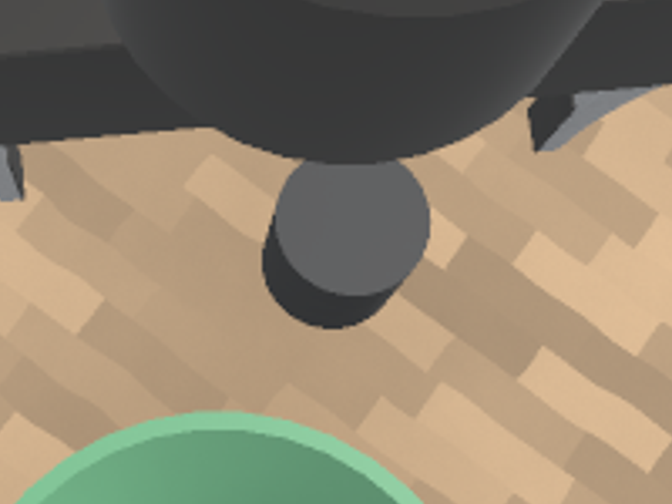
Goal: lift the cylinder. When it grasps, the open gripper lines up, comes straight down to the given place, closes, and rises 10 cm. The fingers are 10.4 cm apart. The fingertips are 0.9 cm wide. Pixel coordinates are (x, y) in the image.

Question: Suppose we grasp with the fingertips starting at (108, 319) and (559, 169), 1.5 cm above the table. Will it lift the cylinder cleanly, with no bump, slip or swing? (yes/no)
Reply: yes
